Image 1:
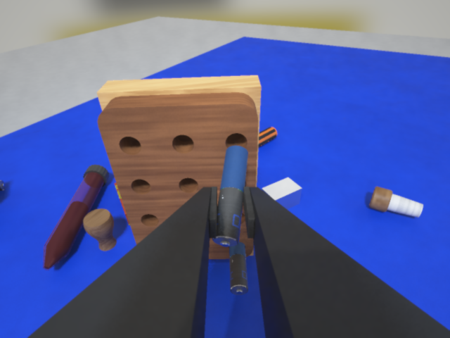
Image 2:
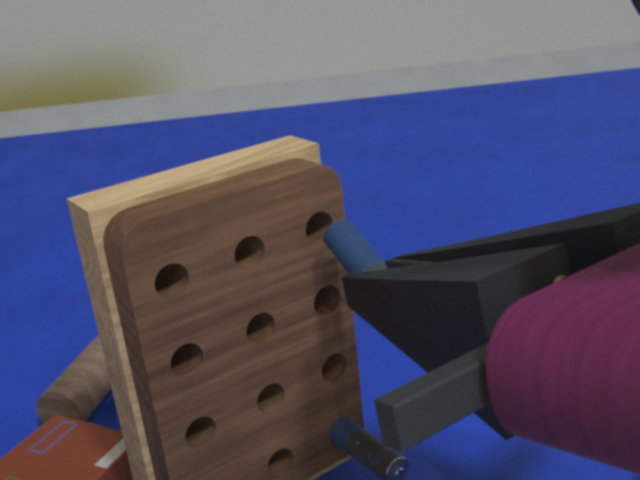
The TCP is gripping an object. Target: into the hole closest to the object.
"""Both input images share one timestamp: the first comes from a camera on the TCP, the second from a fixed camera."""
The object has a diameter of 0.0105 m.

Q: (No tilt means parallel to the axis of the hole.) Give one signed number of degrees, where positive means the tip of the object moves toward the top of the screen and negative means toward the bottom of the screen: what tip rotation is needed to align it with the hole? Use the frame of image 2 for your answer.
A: -21.6
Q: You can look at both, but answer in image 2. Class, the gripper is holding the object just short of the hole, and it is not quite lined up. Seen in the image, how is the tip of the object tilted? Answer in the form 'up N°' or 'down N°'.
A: up 21.6°
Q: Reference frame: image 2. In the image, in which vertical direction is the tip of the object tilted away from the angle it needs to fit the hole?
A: Up
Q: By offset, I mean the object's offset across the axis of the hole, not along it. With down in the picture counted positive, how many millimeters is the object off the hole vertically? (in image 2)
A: -0.7 mm
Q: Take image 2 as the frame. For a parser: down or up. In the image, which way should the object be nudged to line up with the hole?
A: down
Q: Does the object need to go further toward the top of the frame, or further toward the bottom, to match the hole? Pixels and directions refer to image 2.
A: Further toward the bottom
